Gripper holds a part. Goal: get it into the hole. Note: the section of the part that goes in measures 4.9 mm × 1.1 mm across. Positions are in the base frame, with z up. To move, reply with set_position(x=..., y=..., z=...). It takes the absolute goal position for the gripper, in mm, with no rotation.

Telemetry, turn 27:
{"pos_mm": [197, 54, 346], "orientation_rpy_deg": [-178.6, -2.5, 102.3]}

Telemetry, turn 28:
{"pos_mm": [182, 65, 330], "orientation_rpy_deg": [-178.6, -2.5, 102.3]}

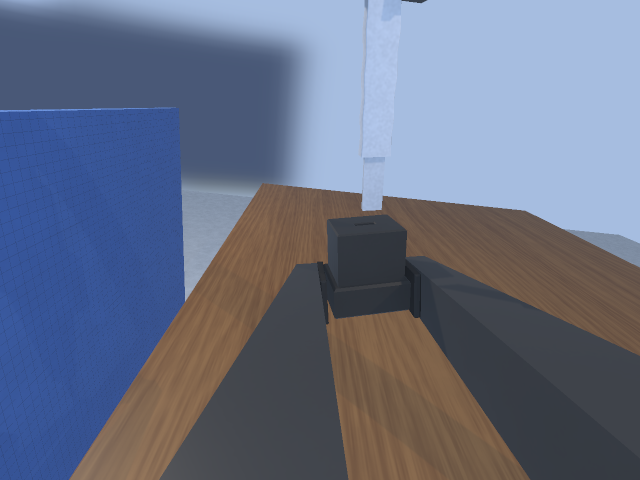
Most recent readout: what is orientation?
[-178.6, -2.5, 102.3]
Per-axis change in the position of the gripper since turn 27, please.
[-15, 11, -16]
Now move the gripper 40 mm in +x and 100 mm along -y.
set_position(x=222, y=-35, z=330)
